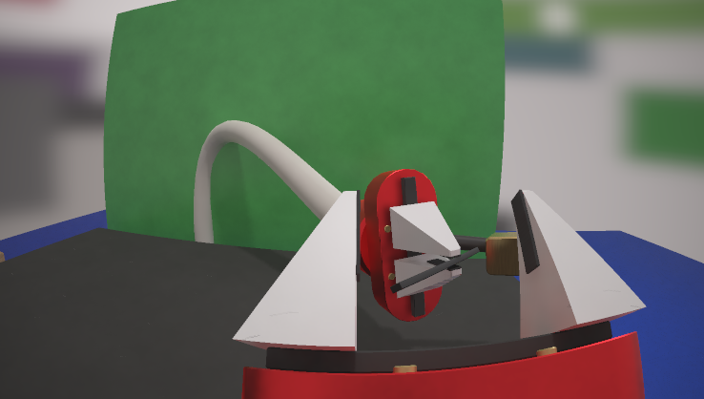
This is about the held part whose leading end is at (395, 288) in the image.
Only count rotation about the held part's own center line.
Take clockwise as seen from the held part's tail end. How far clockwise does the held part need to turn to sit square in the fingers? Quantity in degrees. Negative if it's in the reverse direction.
-29
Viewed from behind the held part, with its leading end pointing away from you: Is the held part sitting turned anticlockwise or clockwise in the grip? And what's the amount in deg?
clockwise, 29°
